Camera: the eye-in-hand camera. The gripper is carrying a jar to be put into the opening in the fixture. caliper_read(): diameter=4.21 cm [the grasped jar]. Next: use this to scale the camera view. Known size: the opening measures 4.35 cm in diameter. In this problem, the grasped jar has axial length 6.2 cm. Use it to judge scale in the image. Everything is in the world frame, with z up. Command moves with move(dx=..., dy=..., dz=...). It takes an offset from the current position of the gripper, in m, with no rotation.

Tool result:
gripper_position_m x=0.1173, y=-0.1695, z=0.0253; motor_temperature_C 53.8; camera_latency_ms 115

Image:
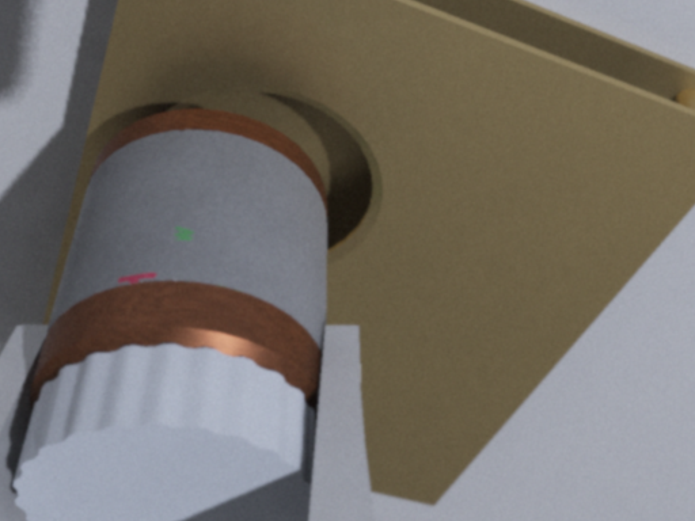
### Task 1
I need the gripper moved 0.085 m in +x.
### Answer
move(dx=0.0850, dy=0.0000, dz=0.0000)

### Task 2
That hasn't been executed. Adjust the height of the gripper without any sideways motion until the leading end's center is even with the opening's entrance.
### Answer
move(dx=0.0000, dy=0.0000, dz=-0.0079)
